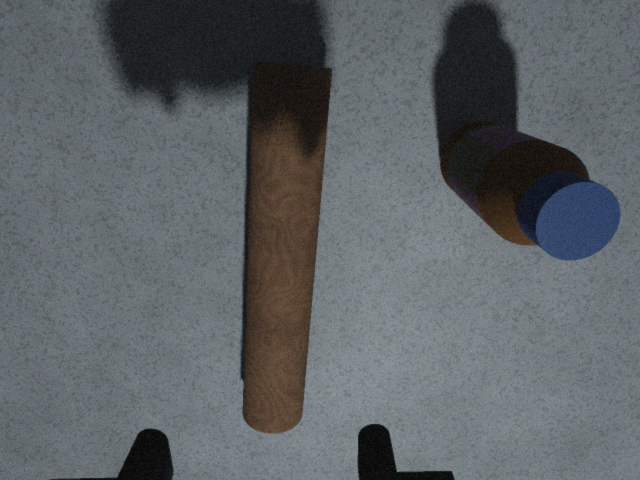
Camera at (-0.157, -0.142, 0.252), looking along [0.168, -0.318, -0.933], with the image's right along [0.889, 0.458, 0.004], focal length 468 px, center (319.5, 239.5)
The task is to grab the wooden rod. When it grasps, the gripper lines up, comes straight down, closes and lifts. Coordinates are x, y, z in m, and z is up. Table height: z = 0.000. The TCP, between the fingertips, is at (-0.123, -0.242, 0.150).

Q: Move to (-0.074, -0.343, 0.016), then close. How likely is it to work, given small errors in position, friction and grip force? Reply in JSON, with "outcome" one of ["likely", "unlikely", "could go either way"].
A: {"outcome": "unlikely"}

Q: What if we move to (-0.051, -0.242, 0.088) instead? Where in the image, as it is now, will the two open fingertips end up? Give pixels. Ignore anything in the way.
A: (369, 400) and (491, 397)

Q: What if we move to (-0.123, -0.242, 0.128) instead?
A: (191, 401) and (352, 397)
